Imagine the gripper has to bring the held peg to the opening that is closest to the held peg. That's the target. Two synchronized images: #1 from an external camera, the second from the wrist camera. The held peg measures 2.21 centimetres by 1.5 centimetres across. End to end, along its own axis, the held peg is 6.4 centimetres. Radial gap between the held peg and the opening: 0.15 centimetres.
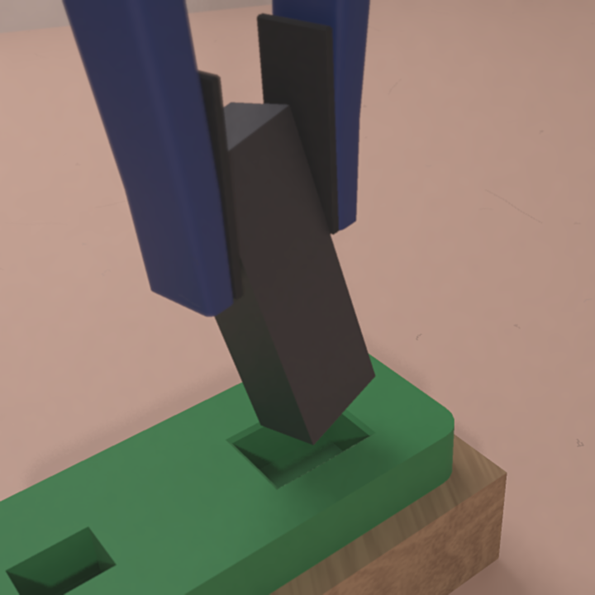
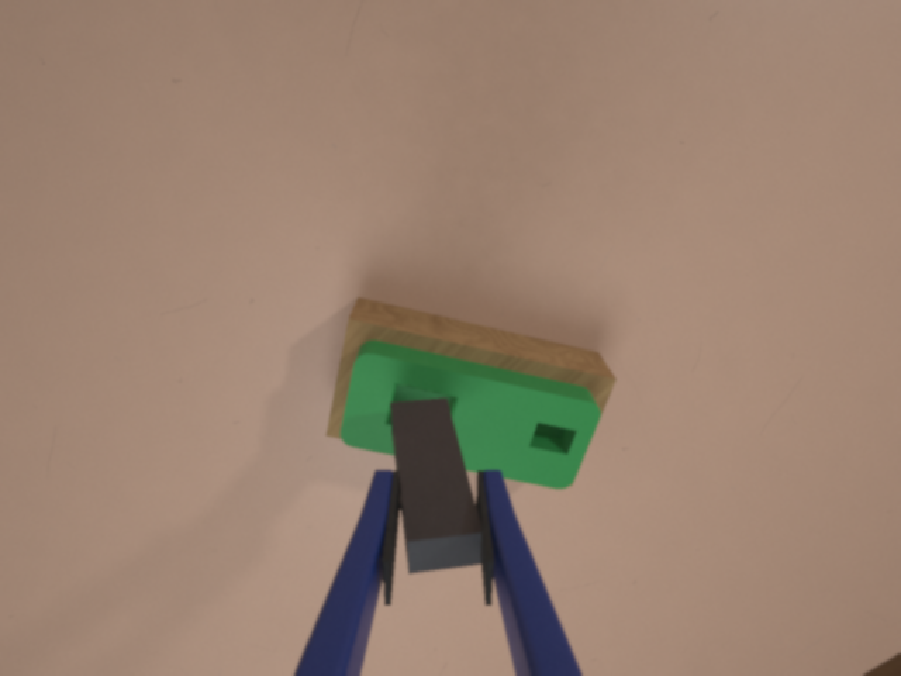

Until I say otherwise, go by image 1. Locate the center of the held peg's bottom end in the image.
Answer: (318, 400)

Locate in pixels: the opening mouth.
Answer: (300, 436)

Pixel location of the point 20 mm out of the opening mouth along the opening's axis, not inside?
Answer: (295, 365)

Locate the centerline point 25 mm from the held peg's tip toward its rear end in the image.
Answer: (284, 308)

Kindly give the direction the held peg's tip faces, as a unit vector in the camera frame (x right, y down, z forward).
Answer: [0.29, 0.79, 0.54]

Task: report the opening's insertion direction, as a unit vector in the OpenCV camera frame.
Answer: [0.06, 0.83, 0.55]

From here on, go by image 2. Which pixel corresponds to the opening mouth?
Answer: (421, 410)

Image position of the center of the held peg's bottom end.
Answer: (418, 414)

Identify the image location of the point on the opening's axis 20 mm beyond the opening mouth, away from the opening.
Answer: (419, 436)

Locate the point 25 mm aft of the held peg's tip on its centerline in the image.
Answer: (427, 460)

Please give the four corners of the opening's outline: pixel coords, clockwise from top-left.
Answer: (396, 385), (455, 398), (445, 434), (387, 422)

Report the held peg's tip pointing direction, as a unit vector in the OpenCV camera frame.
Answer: [-0.15, -0.53, 0.83]

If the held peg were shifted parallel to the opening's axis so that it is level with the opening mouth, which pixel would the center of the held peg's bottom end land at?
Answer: (419, 399)

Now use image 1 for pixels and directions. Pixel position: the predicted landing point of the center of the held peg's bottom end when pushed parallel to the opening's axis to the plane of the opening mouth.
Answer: (321, 444)

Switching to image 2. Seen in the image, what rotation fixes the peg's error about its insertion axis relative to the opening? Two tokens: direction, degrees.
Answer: clockwise 14

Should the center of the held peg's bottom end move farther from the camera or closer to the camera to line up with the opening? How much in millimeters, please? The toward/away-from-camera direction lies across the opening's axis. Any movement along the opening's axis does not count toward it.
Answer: 5 mm farther

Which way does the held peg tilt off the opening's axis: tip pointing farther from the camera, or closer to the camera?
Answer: closer

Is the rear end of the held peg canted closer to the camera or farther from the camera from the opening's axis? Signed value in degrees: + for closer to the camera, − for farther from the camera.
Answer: -9

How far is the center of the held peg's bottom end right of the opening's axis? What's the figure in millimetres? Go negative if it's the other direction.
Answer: -1

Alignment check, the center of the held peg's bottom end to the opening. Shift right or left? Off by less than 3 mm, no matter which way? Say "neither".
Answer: neither

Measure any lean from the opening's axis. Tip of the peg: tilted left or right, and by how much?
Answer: Left by 10°

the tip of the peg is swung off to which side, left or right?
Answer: left
